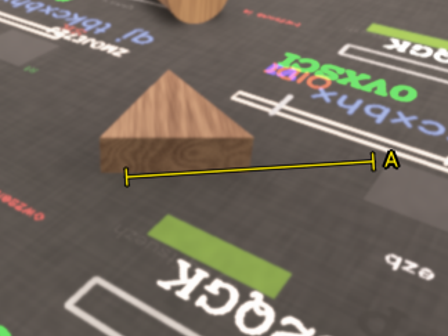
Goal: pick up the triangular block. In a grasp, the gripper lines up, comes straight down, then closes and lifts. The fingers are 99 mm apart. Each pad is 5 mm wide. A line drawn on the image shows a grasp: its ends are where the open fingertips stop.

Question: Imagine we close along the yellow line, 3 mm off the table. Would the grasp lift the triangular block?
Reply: No
